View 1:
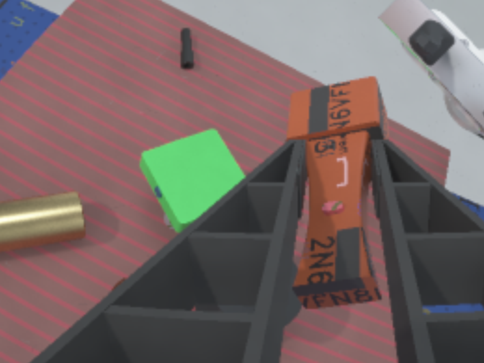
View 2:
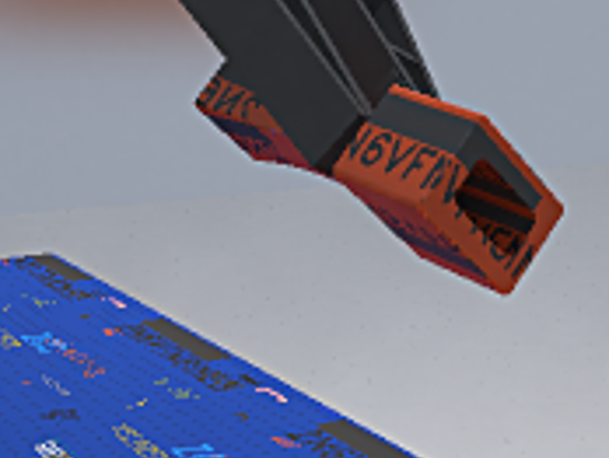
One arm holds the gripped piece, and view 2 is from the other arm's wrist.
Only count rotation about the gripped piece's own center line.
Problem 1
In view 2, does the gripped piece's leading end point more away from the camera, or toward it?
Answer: Toward
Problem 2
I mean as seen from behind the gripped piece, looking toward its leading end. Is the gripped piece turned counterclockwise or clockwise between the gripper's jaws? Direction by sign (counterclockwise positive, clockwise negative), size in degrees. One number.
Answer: 15
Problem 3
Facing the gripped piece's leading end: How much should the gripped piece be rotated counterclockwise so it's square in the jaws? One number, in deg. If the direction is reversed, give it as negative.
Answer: 15
